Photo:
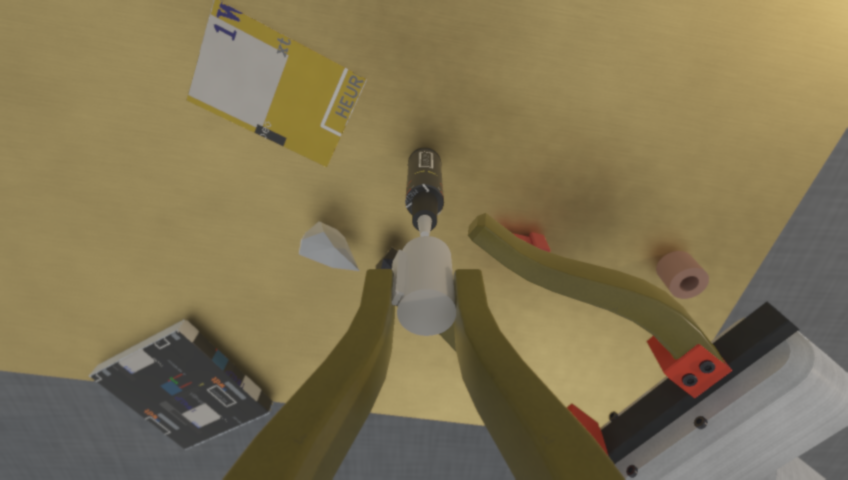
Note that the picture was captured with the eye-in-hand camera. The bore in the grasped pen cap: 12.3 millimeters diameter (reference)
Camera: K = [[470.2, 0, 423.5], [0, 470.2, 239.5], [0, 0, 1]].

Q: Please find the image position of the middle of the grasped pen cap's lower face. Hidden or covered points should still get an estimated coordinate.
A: (426, 257)

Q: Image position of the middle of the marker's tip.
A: (424, 235)

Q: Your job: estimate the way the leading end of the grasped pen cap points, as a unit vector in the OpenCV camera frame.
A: [0.00, -0.50, 0.86]

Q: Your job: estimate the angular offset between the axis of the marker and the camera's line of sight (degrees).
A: 30

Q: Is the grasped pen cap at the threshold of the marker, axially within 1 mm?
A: no

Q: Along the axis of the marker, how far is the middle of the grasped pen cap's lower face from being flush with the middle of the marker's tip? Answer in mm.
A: 21.9 mm

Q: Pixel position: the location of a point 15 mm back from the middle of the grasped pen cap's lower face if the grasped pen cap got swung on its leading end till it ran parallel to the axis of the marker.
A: (426, 284)

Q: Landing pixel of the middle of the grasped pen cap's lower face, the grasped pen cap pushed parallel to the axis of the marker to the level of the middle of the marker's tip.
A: (425, 224)

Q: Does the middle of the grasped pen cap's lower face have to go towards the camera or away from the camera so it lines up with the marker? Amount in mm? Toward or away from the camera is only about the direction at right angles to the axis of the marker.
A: 4.3 mm away

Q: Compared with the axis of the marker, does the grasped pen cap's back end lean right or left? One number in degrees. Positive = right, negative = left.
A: 0
